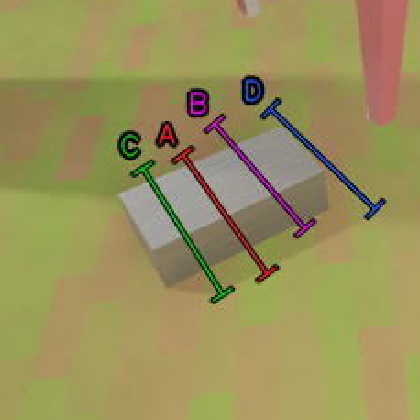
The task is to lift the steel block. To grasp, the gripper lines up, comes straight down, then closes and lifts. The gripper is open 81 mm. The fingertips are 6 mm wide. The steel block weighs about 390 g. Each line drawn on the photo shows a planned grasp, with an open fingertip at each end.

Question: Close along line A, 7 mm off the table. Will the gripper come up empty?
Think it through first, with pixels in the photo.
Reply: Open fingertips: (182, 154) and (267, 273)
Way in: clear.
The fingers overlap it by 13 mm from their tips.
Width at the pads: 34 mm
Once gripped, the pads press on it head-on.
Weight: about 390 g
Center of mass: (227, 202), 3 mm horizontally from the middle of where it's gripped
The pads can hold that.
Answer: No.
